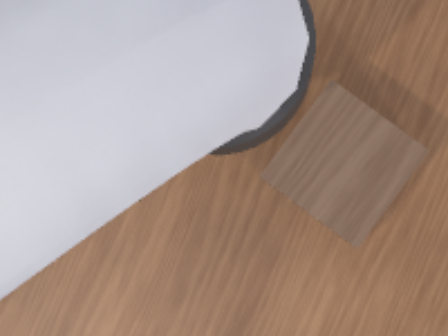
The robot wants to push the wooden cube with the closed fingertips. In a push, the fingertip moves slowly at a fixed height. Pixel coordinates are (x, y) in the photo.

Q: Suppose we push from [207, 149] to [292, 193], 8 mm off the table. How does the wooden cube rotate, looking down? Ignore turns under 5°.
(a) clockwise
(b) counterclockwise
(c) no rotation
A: b
